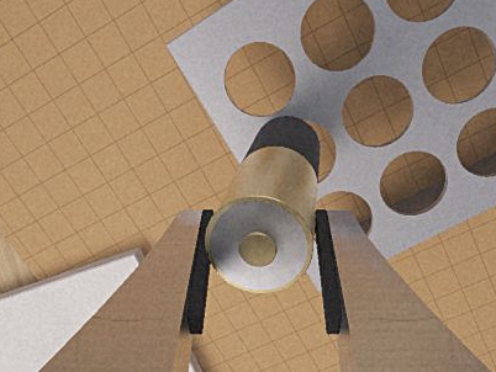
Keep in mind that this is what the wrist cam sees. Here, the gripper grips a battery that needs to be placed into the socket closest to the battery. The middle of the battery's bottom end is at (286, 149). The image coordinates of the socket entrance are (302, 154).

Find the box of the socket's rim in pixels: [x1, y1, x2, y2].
[268, 120, 336, 187]
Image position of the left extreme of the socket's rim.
(268, 154)
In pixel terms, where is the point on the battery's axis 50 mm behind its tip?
(269, 208)
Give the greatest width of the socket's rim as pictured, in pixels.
69 px
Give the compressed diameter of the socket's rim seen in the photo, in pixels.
67 px
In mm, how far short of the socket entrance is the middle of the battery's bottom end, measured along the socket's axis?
Can't tell exactly when looking along the axis: probably 0 to 11 mm. A look from the side would help.
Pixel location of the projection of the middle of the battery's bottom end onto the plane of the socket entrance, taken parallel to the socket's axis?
(286, 148)
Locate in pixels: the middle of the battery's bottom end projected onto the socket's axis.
(302, 155)
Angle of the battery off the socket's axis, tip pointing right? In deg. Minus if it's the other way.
5
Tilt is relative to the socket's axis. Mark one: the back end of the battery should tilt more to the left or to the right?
right
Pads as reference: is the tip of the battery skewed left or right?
right
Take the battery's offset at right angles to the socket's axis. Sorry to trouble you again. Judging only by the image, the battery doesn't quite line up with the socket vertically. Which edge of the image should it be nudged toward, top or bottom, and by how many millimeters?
Bottom, 2.1 mm
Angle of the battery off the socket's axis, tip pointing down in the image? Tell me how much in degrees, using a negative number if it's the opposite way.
-3
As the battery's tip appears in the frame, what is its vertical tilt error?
Tip tilted up
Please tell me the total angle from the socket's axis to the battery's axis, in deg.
5°
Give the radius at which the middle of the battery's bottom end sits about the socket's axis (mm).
5.3 mm
